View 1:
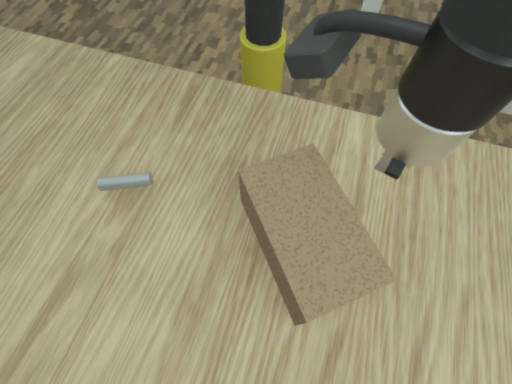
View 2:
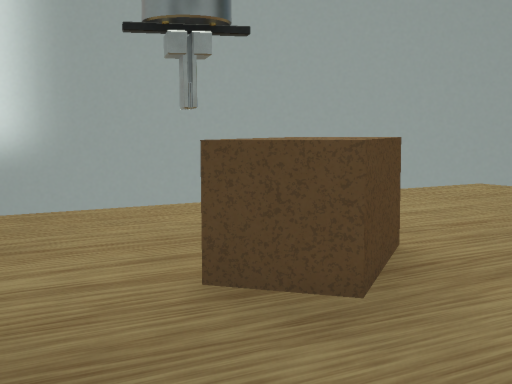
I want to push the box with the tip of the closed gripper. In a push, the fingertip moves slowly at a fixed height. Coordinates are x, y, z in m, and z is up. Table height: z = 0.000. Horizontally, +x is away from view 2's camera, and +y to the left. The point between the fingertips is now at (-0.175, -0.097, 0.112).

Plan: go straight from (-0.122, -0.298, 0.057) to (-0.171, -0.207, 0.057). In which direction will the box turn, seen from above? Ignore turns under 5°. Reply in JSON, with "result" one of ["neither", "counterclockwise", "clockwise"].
{"result": "counterclockwise"}
